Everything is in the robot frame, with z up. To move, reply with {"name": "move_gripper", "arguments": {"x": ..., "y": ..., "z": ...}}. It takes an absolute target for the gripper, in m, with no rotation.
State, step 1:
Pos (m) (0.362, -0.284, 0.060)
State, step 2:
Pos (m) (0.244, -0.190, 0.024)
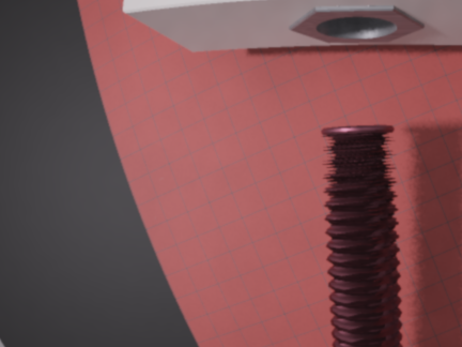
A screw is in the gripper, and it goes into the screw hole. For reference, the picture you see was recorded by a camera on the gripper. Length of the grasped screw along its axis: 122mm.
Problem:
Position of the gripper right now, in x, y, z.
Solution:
(0.244, -0.190, 0.024)

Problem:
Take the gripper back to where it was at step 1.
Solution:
{"name": "move_gripper", "arguments": {"x": 0.362, "y": -0.284, "z": 0.060}}
